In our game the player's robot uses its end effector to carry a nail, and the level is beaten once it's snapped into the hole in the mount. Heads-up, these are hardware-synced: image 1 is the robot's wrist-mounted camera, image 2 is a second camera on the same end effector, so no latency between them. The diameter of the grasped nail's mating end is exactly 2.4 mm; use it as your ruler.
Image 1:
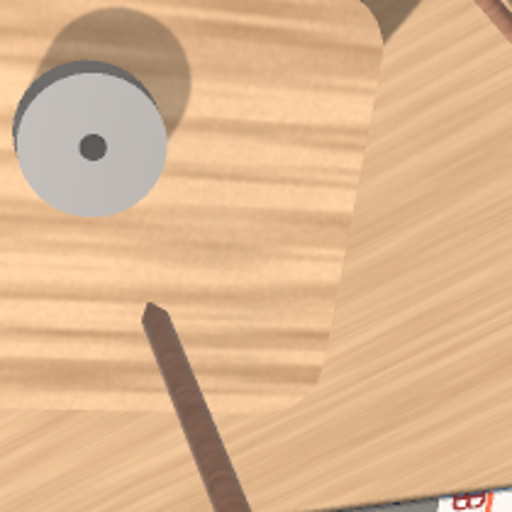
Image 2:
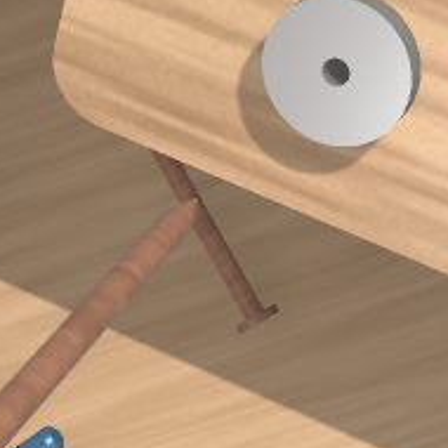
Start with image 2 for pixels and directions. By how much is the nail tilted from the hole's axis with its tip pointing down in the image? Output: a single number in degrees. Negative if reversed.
-6
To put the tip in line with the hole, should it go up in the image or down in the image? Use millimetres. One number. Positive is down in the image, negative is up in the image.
0
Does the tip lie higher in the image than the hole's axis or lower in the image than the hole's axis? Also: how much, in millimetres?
0 mm
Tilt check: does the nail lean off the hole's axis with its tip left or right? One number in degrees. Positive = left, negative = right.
0
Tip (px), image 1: (149, 303)
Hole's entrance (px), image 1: (93, 147)
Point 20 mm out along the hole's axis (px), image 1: (127, 244)
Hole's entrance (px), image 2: (335, 72)
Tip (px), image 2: (195, 200)
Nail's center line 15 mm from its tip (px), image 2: (101, 307)
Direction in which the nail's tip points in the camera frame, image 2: [0.26, -0.38, 0.89]
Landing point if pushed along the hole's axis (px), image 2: (336, 76)
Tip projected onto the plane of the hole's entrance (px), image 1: (91, 143)
